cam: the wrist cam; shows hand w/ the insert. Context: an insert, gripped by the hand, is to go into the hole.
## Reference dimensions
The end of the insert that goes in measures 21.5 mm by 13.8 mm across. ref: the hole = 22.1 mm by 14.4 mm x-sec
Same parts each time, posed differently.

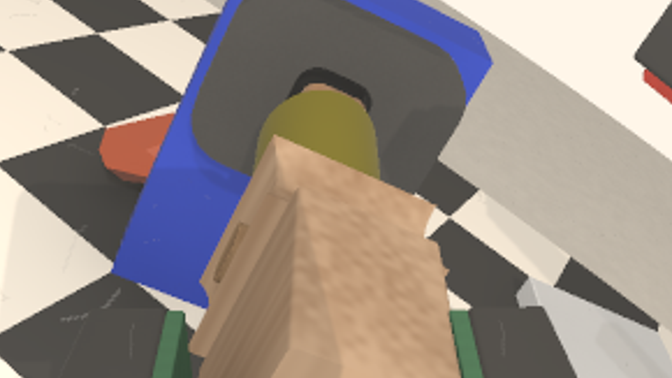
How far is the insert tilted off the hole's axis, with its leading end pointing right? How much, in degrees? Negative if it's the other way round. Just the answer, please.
0

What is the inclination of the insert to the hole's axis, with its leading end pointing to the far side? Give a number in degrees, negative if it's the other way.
0

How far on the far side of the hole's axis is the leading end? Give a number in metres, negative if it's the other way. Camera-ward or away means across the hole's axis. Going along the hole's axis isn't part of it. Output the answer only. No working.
-0.0003
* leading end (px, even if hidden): (317, 133)

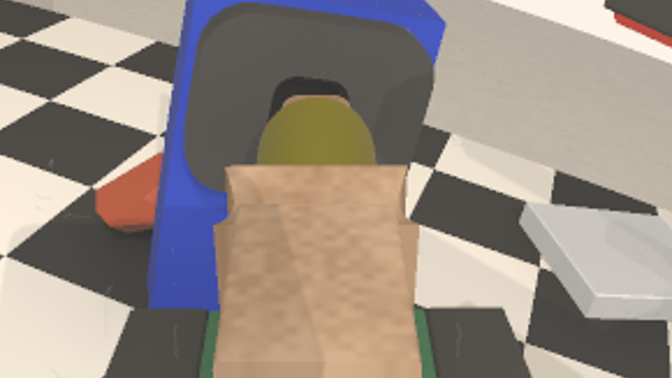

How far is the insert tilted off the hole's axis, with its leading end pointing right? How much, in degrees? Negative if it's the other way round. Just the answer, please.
+9

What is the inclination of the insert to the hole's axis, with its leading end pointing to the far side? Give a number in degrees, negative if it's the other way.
+5

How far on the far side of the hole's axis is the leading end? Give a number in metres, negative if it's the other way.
-0.0022
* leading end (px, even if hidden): (316, 142)

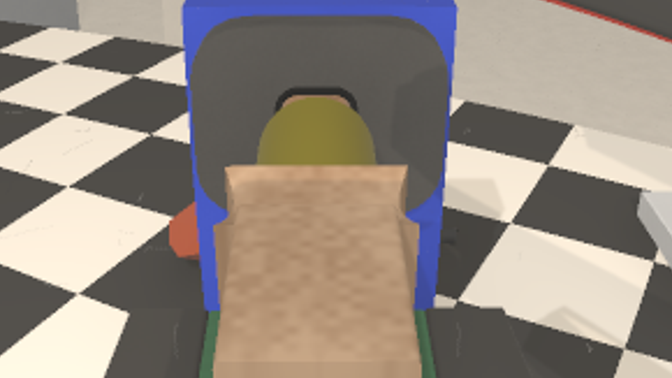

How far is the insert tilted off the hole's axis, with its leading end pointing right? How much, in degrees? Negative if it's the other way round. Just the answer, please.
0

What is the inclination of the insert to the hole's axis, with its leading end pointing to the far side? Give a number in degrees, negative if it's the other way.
0

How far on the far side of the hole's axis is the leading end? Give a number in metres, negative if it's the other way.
0.0000
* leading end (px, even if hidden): (316, 142)

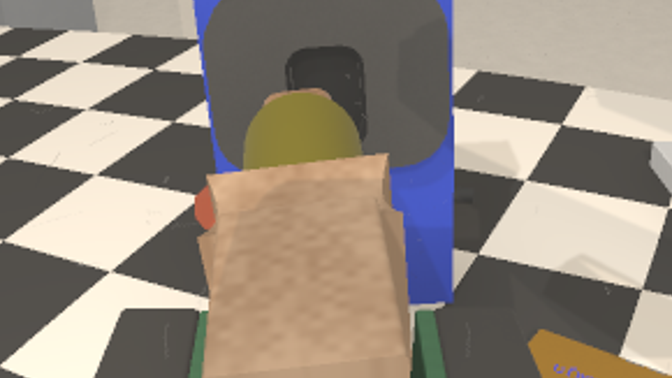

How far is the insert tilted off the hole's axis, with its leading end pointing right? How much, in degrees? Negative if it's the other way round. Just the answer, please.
-2

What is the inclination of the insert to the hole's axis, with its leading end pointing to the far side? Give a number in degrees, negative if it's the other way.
-1

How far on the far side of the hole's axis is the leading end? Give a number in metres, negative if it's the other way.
+0.0032
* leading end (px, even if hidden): (301, 137)

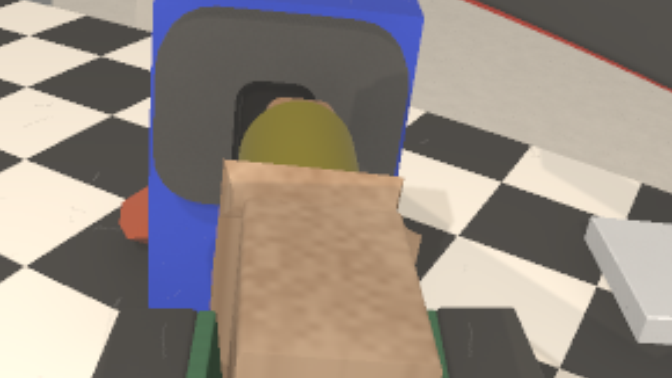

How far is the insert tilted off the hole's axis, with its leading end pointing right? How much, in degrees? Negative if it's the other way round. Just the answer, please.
-3

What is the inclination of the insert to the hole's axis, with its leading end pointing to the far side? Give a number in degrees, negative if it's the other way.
+1

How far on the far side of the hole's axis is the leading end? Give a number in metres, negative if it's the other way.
+0.0004
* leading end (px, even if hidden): (295, 146)
